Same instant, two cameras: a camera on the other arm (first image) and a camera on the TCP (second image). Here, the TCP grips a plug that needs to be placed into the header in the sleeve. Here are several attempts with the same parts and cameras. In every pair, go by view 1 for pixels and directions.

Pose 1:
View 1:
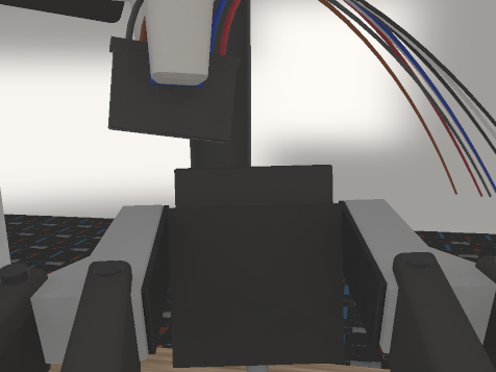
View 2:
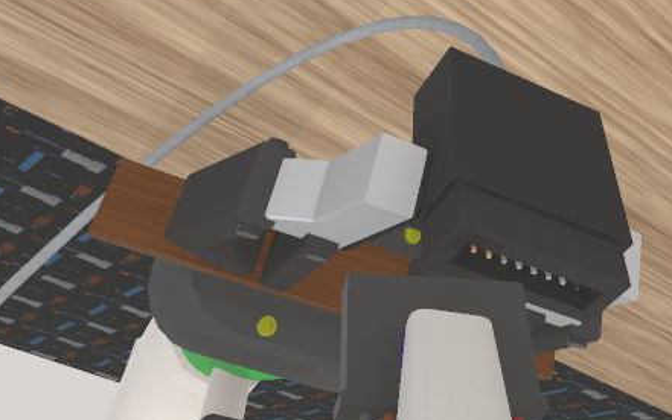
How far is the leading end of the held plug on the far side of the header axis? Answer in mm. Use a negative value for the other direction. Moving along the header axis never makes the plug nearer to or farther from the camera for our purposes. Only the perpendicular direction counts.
1.2

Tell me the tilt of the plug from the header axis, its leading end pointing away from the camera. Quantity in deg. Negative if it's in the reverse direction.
4

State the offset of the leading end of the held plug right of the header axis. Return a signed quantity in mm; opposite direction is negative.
-18.6

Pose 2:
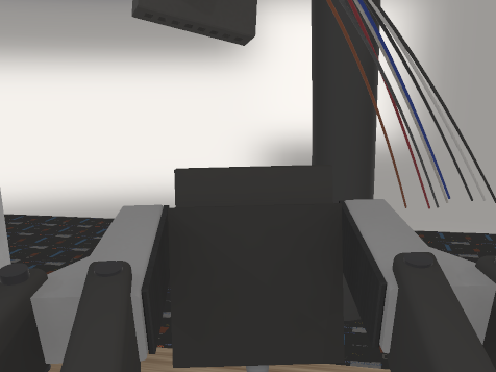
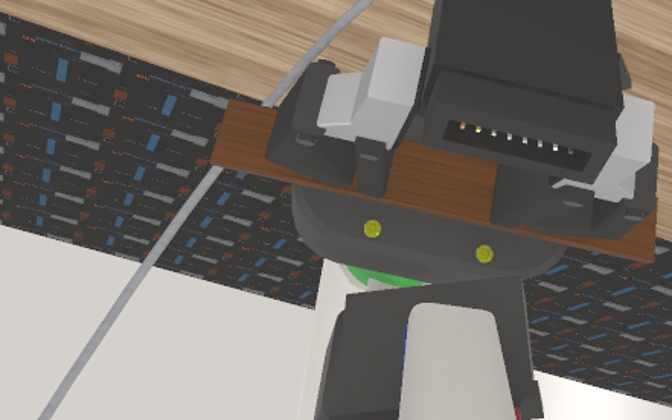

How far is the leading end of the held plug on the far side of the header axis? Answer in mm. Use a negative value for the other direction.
-1.9

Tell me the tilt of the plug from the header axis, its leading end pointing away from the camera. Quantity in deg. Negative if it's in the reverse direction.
-6

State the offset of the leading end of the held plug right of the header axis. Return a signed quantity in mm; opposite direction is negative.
-11.9
